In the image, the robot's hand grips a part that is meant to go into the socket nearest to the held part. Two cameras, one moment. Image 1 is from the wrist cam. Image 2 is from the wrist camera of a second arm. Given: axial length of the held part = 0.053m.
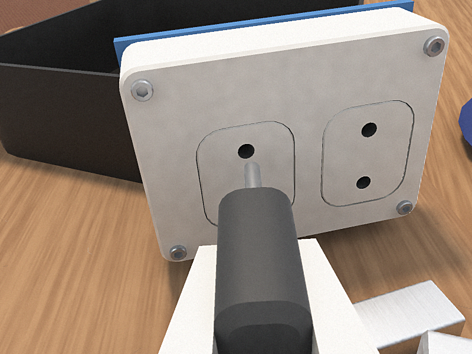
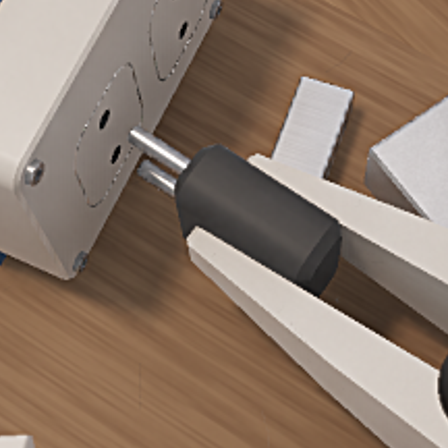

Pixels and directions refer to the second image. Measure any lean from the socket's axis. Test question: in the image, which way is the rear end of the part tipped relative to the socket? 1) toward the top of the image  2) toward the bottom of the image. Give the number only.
2

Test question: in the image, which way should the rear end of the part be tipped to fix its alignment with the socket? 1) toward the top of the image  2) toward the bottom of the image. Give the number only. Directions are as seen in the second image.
1

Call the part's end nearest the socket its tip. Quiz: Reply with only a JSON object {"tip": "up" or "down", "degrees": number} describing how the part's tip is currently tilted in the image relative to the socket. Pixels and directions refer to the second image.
{"tip": "up", "degrees": 10}

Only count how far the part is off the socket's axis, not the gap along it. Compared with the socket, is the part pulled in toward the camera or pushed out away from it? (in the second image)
Pushed out

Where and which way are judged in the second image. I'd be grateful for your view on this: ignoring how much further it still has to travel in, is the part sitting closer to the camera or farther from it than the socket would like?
farther

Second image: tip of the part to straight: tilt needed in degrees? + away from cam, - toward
-3°
